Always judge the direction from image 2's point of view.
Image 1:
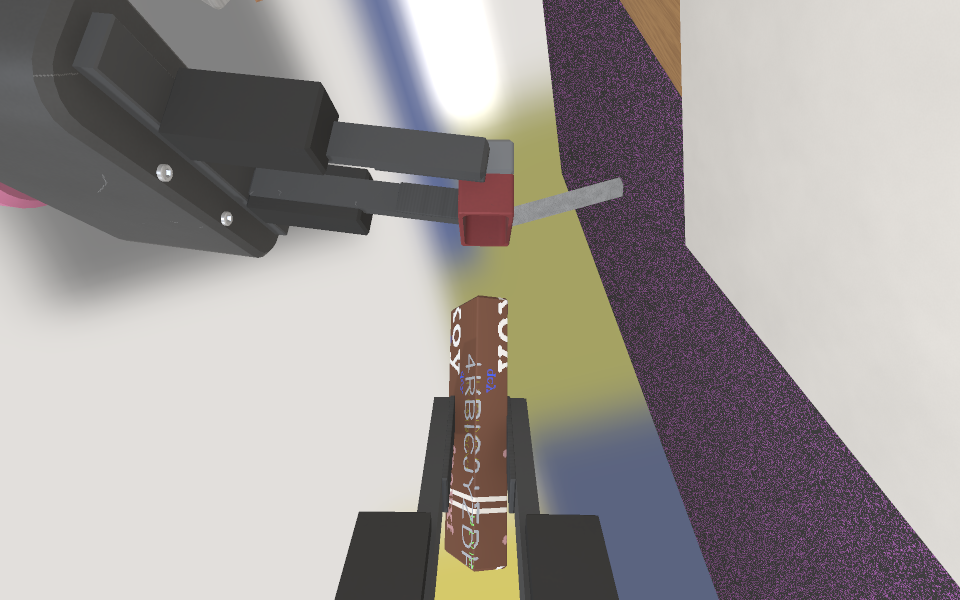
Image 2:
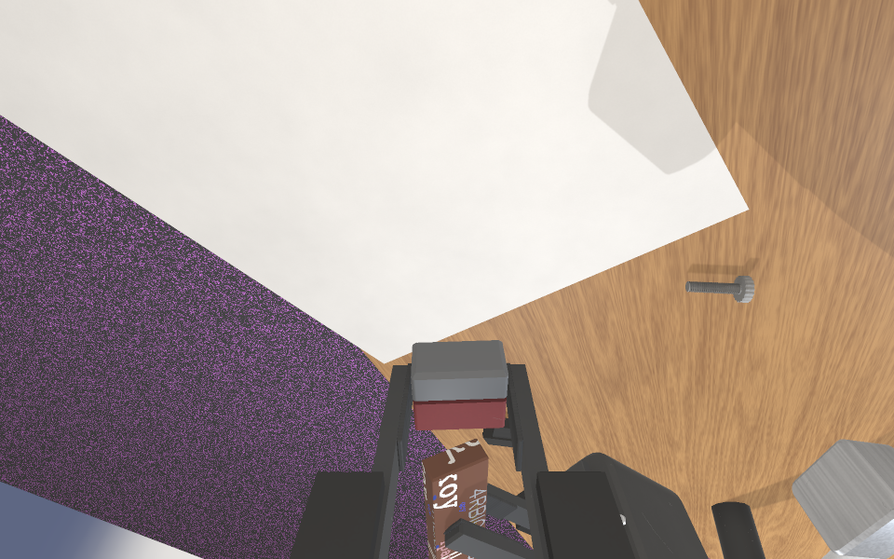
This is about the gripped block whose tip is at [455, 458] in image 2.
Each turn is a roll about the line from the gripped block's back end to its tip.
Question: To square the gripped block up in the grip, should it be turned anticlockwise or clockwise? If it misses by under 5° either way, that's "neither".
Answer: clockwise
